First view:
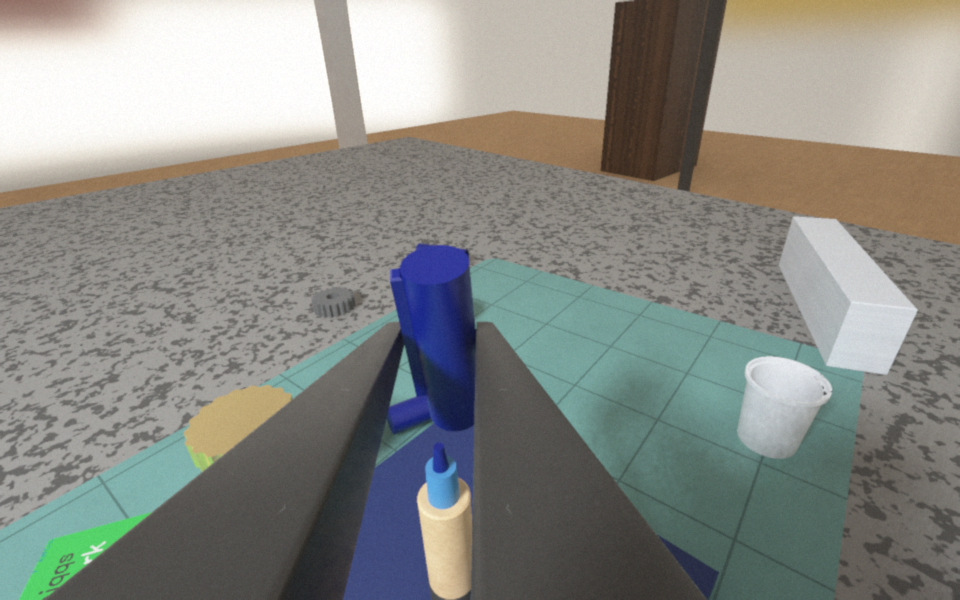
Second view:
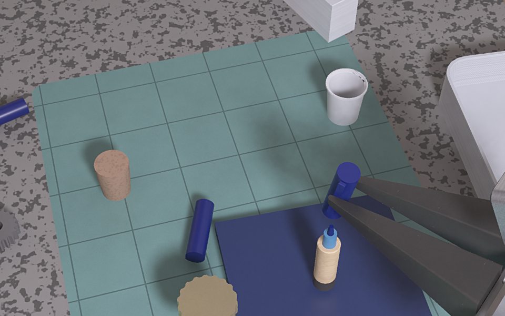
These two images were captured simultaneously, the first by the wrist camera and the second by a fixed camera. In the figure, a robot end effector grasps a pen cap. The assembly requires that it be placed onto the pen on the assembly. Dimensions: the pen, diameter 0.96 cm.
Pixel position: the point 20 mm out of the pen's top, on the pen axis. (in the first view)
(432,388)
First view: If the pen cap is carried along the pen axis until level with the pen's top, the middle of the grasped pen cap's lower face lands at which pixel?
(458,436)
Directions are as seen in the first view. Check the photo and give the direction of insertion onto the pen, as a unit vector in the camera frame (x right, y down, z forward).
[0.04, 0.88, 0.48]
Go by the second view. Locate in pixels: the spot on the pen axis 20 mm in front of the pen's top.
(333,208)
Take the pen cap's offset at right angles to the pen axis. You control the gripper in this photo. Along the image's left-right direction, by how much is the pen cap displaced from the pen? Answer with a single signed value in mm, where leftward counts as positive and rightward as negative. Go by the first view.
-5.8 mm
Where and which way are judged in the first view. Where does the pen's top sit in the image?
(438,446)
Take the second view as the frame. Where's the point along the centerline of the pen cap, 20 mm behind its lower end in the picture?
(339,194)
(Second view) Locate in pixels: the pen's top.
(331,226)
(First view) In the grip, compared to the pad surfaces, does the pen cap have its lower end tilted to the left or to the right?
Right
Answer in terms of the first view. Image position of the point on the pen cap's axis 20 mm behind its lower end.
(448,357)
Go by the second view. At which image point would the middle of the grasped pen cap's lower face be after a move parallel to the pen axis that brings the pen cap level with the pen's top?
(331,218)
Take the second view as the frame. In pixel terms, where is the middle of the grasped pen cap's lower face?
(332,209)
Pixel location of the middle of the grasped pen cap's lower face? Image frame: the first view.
(456,409)
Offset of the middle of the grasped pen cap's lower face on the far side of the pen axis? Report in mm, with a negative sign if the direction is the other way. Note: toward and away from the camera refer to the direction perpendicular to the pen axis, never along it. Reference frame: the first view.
2.6
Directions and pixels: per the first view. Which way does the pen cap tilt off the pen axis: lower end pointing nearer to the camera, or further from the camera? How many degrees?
9 degrees further
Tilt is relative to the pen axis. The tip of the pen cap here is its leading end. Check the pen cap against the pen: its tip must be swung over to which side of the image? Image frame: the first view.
Left
